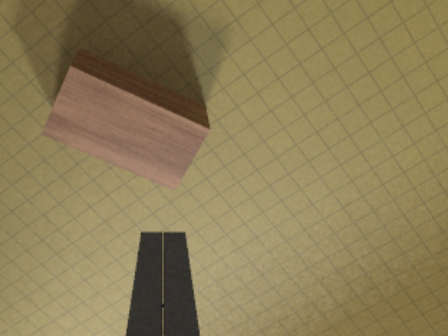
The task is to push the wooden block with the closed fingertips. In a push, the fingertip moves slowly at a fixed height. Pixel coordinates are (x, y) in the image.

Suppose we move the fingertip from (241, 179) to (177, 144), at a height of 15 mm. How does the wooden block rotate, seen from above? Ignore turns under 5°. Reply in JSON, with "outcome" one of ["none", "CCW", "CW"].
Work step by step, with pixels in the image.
In the image, it goes mostly left.
The center of mass is at (127, 119).
The push's line passes through the center of mass.
Pushing left, through the center of mass, slides it with almost no turn.
Answer: {"outcome": "none"}
